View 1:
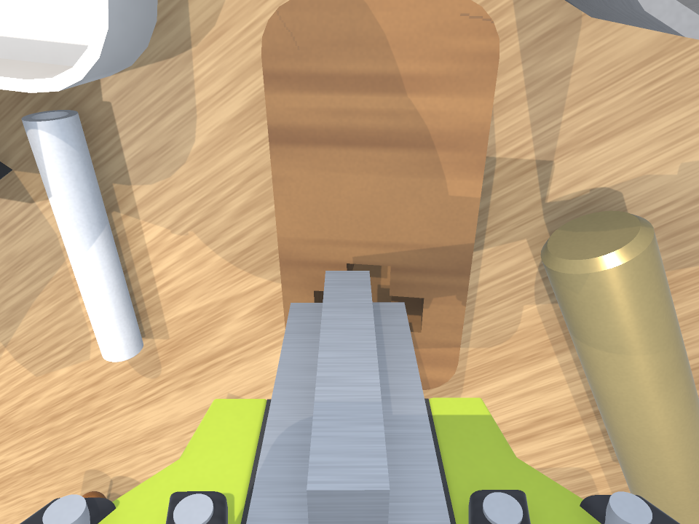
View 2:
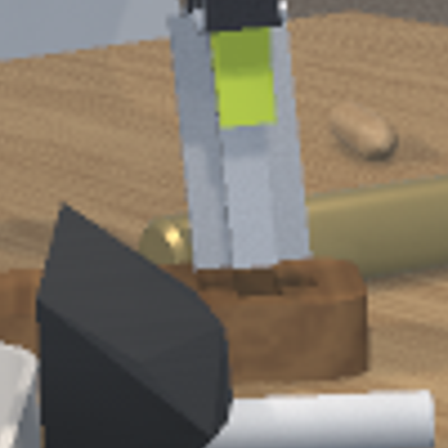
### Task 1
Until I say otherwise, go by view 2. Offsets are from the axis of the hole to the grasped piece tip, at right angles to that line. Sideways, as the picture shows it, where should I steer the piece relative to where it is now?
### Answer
Further right
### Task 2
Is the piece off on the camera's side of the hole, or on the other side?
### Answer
the camera's side
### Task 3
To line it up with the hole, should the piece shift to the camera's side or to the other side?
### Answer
the other side
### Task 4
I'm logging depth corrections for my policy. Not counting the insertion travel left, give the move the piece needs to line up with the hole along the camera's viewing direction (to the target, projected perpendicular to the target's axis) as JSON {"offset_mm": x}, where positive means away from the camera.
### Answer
{"offset_mm": 4.0}
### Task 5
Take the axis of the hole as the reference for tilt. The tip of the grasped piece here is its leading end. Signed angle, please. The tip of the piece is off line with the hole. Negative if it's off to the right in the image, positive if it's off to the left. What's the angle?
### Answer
-4°
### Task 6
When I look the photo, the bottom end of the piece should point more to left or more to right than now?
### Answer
left
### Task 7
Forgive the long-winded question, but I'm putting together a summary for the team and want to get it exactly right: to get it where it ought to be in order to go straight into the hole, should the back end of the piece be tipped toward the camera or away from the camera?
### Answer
Toward
